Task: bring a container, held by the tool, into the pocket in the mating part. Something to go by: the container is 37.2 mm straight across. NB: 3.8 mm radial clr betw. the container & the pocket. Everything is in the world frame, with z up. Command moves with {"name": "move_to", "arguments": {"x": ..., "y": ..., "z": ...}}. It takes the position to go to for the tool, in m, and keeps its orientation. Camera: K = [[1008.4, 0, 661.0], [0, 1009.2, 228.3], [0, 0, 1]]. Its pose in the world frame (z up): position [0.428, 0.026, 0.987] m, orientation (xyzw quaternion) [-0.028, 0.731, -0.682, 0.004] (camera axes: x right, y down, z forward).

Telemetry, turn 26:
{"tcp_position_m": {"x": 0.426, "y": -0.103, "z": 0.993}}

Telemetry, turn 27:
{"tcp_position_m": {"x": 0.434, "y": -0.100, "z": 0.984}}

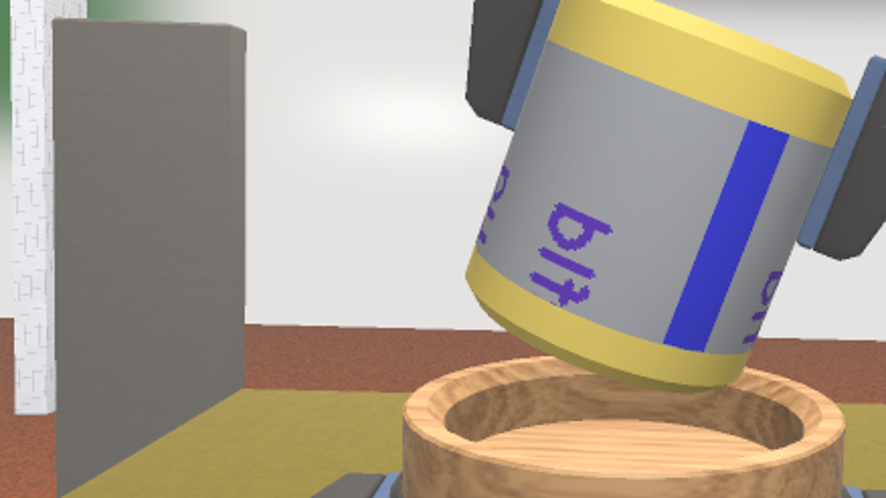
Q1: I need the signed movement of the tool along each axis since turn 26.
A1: {"x": 0.008, "y": 0.003, "z": -0.009}
